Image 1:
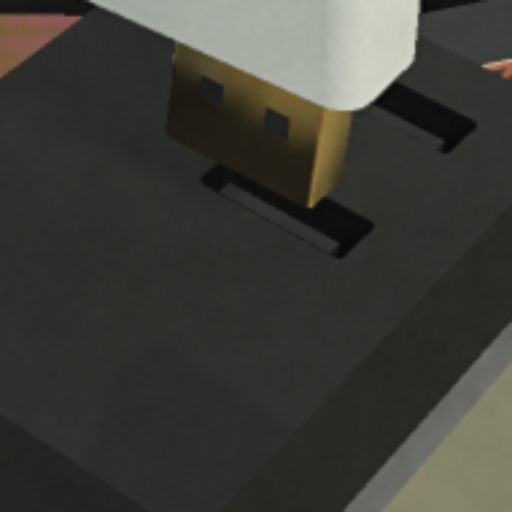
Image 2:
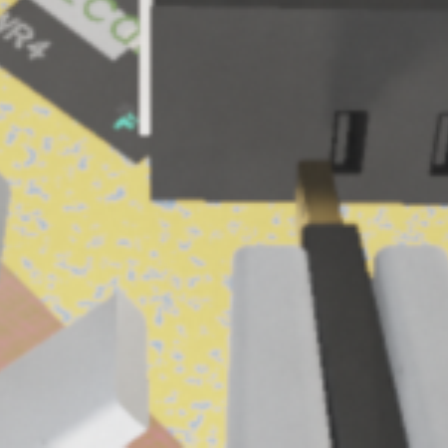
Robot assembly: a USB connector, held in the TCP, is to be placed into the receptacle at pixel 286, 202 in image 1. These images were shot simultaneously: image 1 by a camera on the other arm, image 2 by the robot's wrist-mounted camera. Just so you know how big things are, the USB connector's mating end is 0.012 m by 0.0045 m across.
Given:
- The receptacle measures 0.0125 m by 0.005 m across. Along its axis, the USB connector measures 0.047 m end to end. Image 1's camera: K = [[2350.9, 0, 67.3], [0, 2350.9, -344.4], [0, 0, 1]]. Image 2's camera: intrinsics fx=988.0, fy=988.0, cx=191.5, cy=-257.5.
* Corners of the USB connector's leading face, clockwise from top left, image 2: [297, 159], [330, 158], [325, 221], [294, 222]
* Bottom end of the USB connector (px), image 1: [252, 158]
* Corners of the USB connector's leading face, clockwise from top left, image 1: [163, 137], [199, 107], [343, 180], [309, 212]
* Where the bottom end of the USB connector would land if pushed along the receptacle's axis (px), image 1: [241, 250]
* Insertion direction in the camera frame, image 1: [-0.06, 0.88, 0.48]
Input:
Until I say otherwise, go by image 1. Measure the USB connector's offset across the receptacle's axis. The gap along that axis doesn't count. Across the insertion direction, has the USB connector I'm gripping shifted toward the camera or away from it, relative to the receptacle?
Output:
It has shifted toward the camera.
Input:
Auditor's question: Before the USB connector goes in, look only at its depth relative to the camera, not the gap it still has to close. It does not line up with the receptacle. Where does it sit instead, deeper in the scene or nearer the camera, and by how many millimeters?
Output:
Nearer the camera, 5.7 mm
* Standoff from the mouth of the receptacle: 8.4 mm
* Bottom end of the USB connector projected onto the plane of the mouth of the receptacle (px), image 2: [305, 144]
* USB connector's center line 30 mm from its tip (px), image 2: [352, 408]
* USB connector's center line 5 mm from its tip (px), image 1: [260, 99]
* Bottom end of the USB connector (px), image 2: [311, 190]
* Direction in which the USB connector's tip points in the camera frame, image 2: [-0.04, -0.39, 0.92]
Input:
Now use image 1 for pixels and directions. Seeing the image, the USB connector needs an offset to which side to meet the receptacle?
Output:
The right
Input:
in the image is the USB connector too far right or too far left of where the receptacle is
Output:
too far left
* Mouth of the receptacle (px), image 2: [348, 143]
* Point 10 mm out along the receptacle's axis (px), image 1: [301, 94]
